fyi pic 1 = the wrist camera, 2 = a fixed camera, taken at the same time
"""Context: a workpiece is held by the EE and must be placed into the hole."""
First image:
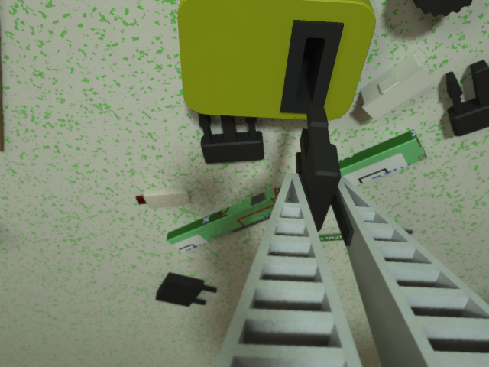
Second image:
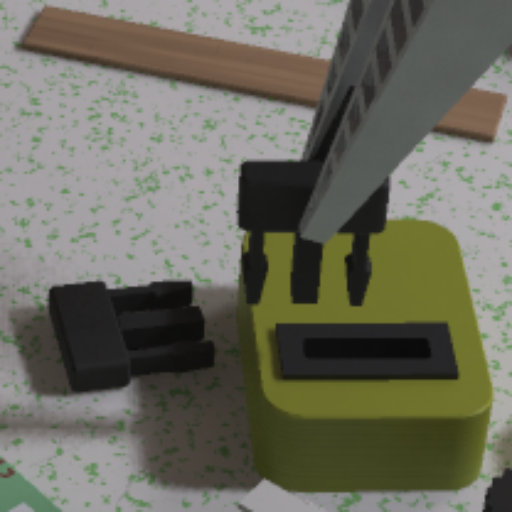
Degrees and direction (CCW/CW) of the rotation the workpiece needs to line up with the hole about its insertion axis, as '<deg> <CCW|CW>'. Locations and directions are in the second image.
2 CCW
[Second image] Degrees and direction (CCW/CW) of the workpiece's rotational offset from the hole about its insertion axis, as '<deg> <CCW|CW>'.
2 CW
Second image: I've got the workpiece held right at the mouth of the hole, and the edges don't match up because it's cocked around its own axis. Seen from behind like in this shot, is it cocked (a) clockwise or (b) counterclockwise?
a
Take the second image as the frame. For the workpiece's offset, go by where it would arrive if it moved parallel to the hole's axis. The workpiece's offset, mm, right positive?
-17.7 mm
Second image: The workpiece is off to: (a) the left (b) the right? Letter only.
a
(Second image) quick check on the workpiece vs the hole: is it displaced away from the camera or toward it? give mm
toward the camera, 4.8 mm
